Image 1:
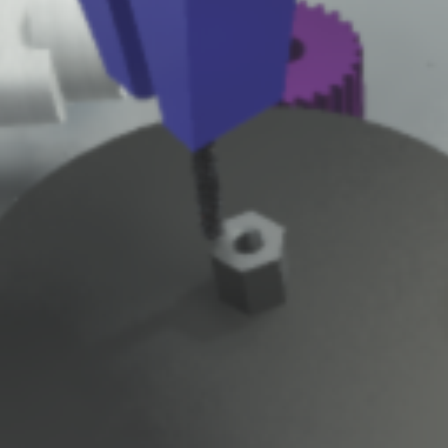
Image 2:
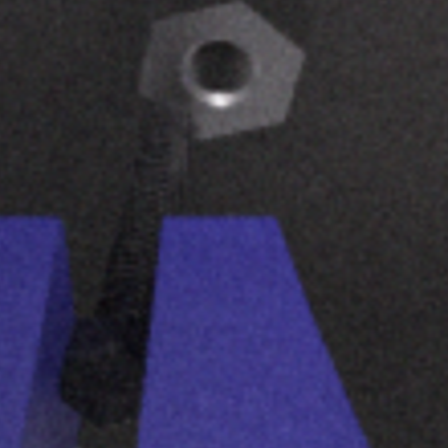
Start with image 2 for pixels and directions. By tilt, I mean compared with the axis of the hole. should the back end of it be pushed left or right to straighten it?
right
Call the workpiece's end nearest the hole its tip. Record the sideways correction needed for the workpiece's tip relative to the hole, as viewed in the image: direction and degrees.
Left, 4°
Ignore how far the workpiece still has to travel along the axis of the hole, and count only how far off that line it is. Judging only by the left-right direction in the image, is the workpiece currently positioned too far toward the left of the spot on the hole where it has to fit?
Yes
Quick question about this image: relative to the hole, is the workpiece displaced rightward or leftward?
It's displaced leftward.
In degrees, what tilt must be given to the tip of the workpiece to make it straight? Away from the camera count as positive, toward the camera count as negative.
-5°
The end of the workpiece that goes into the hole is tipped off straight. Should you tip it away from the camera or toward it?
toward
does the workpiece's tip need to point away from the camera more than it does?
no
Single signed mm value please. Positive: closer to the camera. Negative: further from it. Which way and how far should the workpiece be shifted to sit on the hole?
4
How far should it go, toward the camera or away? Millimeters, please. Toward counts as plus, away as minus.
+4 mm
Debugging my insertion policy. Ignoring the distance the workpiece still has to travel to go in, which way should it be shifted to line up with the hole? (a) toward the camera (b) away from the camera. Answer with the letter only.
a
